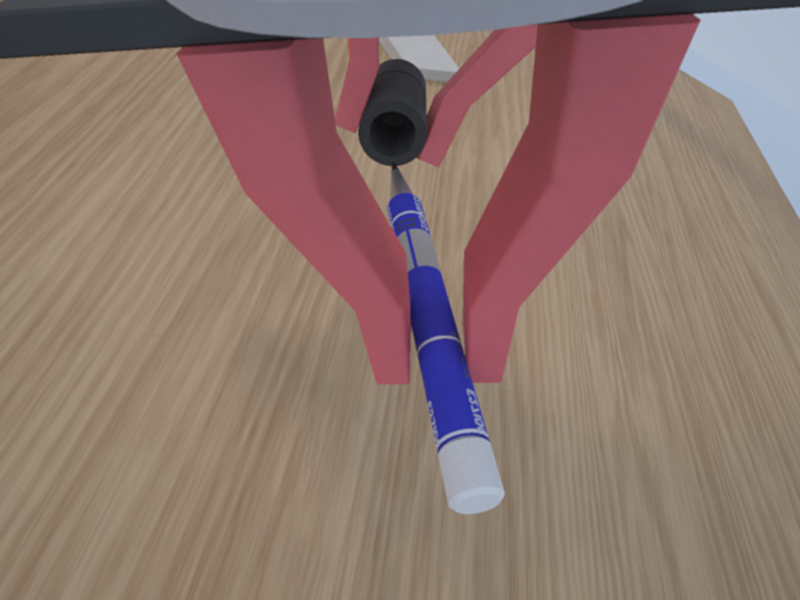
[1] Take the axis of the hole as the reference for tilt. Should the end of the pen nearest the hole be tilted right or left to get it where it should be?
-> right
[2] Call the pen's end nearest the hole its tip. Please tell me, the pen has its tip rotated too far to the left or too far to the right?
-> Too far to the left.
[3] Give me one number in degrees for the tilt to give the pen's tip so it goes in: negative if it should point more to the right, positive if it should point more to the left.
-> -11°
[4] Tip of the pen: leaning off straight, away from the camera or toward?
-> Toward
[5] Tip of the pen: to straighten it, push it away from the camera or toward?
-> Away
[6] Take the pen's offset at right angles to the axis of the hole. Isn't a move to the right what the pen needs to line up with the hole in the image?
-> No
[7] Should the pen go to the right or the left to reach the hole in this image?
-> The left
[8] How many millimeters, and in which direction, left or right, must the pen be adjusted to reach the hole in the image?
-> 1 mm, left
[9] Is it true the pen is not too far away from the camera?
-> No
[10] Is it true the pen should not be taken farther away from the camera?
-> Yes
